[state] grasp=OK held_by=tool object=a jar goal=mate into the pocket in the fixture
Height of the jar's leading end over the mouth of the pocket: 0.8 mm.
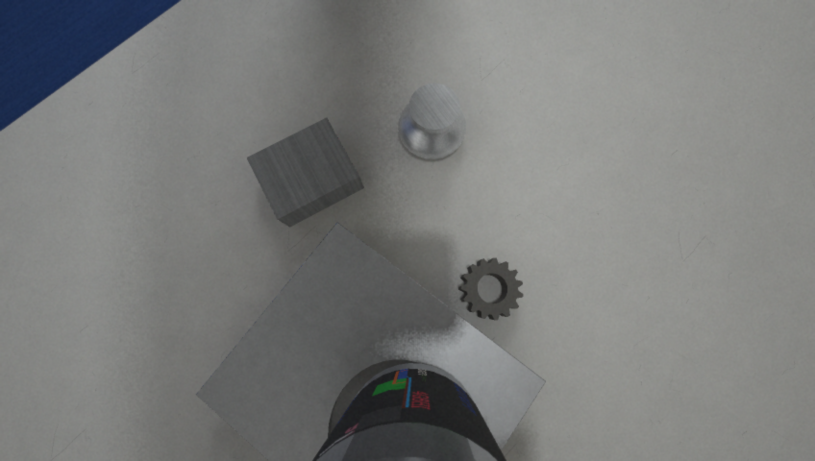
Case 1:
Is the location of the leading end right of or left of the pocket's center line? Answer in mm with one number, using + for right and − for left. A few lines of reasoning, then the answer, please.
Leading end at (413, 435), pocket at (397, 433)
Gap along the axis ≈ 0.8 mm
Pushed straight in, it lands at (413, 434)
Its miss has a component of 15.9 px right
Scale that way ≈ 2.28 px/mm
Offset = 15.9 / 2.28 = 7.0 mm
So: 7.0
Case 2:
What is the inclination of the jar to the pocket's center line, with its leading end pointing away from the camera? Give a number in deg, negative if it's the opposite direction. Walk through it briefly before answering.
If it were straight, the jar would be seen about 19° from end-on
It's seen about 19° from end-on
Its back end leans 19 - 19 = 0°
So: 0
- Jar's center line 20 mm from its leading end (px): (412, 455)
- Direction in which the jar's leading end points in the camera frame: [0.03, 0.19, 0.98]
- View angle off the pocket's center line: 19 degrees
